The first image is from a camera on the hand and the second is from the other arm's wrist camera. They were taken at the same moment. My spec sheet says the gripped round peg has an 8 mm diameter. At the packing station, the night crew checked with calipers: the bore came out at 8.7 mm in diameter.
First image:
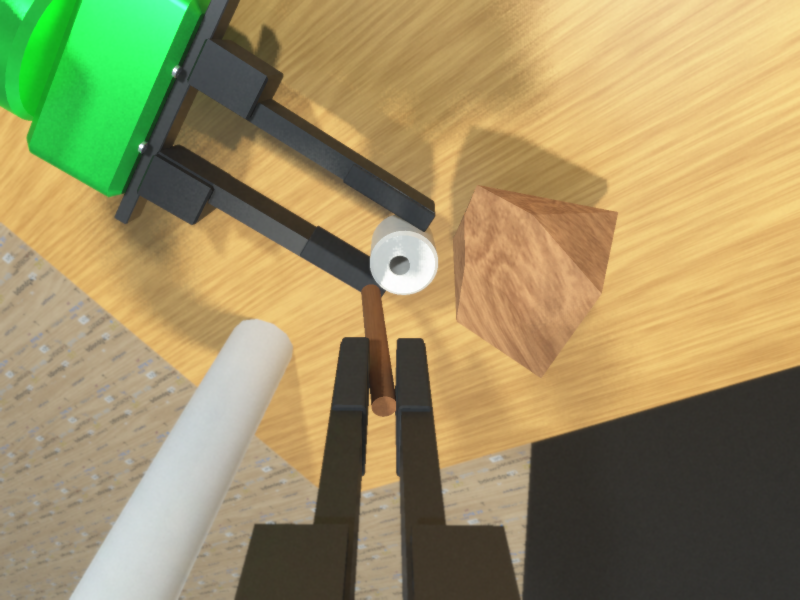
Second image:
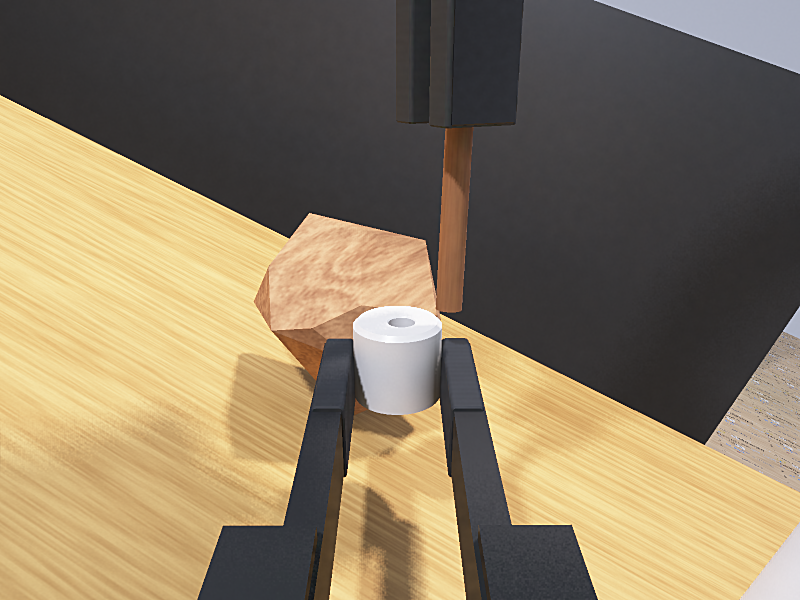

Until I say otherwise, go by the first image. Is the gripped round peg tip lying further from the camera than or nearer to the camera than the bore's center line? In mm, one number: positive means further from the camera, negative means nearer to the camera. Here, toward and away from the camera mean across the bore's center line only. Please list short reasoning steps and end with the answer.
The first image: tip at (370, 292), bore at (399, 265)
The second image: tip at (448, 309), bore at (401, 321)
Let g be the gap along the axis, d the offset away from the first image's camera, and s the offset to the right in the first image
s ≈ -11.9 mm
In the first image it looks 10.6 mm out along the axis: 0.36 g + 0.93 d + 0.06 s = 10.6
In the second image it looks 3.9 mm out along the axis: 0.92 g + 0.2 d + 0.33 s = 3.9
Solving: g = 6.4 mm, d = 9.7 mm
=> 9.7
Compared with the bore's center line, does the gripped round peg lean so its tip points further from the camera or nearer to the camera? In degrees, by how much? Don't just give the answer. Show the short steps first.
Tip at (370, 292)
50 mm back along its center line: (379, 363)
If it were straight, that would be at (366, 351)
The difference has a component of 12.1 px further from the camera
At about 2.56 px/mm, that's 12.1 / 2.56 = 4.7 mm
Its tail end leans asin(4.7 / 50) = 5° that way, so its tip points nearer to the camera
=> Nearer, 5 degrees
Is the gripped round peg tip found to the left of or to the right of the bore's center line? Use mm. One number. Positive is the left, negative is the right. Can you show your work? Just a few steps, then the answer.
Tip at (370, 292), bore at (399, 265)
Gap along the axis ≈ 6.3 mm
Pushed straight in, it lands at (371, 286)
Its miss has a component of 28.3 px to the left
Scale that way ≈ 2.38 px/mm
Offset = 28.3 / 2.38 = 11.9 mm
=> 11.9
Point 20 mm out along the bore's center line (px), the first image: (400, 284)
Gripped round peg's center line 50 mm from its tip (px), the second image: (458, 141)
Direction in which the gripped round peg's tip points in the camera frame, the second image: [-0.04, 0.97, 0.23]
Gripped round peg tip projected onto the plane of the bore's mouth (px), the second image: (448, 328)
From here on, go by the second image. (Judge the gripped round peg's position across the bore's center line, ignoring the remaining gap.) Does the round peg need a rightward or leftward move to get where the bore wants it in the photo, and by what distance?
Leftward, 14.7 mm
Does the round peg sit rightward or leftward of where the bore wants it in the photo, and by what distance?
Rightward, 14.7 mm
